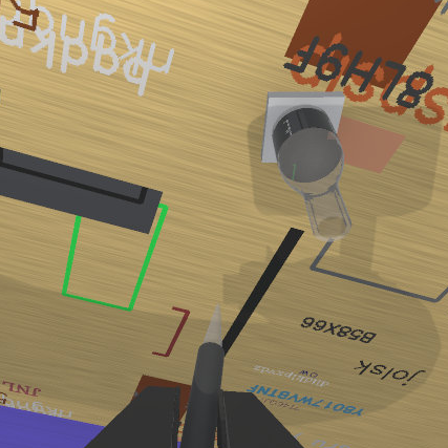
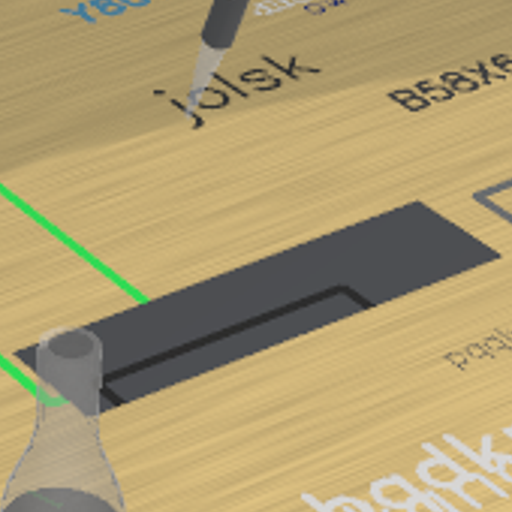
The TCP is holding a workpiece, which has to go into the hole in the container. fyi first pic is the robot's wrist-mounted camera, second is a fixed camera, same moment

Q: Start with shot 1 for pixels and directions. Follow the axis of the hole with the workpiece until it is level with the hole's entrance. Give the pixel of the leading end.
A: (217,226)

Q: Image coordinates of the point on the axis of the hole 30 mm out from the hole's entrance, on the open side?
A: (352,290)

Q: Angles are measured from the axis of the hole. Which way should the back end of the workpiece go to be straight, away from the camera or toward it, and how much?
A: Away from the camera, 14 degrees.

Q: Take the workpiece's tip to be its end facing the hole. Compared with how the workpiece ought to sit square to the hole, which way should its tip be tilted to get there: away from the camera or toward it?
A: Toward it

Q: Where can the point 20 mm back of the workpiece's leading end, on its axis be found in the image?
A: (211,351)

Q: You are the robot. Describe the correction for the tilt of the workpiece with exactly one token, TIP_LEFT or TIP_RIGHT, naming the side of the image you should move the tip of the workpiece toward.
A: TIP_LEFT

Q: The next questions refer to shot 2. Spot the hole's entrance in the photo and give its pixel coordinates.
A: (70,344)

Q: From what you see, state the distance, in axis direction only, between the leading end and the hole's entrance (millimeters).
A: 37

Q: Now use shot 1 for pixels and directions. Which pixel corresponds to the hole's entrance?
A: (331,227)

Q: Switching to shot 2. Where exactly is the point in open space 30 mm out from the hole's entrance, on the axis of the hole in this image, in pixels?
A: (75,226)

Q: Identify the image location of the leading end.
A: (186,117)

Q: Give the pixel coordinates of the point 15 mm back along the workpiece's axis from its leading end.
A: (208,60)

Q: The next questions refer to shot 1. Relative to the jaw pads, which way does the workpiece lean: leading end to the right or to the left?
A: Right

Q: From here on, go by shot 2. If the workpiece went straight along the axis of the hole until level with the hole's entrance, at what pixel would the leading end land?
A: (177,262)

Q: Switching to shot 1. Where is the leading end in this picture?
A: (218,305)
